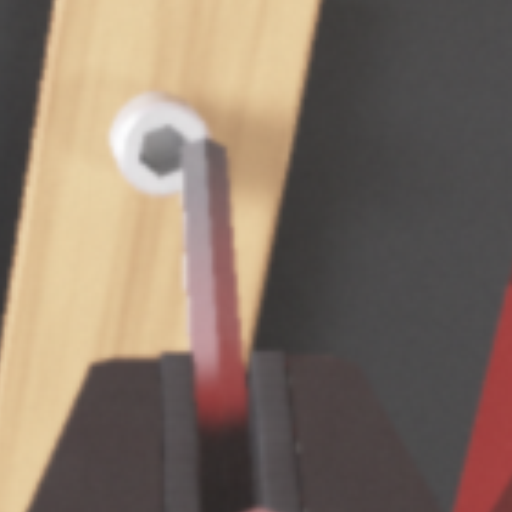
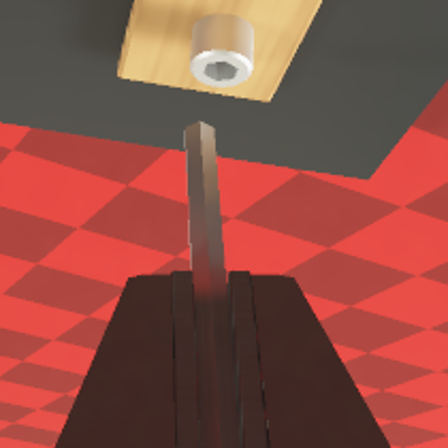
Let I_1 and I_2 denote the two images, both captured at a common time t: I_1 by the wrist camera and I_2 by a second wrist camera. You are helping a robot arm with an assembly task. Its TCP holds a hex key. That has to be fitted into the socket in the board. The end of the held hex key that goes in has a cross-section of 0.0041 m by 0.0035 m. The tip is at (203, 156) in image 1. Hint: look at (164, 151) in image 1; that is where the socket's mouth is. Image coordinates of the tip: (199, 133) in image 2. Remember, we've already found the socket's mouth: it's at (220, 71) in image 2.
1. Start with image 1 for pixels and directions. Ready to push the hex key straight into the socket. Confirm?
Not yet. Tilt the hex key's tail end 4° right and 24° up in the image, pivoting on its tip. Roll it 11° clockwise, as seen from its tail end. Shift the hex key 2 mm left and 1 mm down in the image. Then guide it straight in.
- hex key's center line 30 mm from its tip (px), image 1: (220, 434)
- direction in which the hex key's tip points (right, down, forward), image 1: [0.00, -0.65, 0.76]
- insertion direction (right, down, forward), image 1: [-0.08, -0.28, 0.96]
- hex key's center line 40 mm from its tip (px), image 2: (214, 380)
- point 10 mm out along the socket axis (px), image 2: (216, 140)
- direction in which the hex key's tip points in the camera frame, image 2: [0.00, -0.65, 0.76]
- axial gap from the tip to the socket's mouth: 8 mm
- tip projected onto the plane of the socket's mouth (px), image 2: (203, 76)
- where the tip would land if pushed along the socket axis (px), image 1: (190, 134)
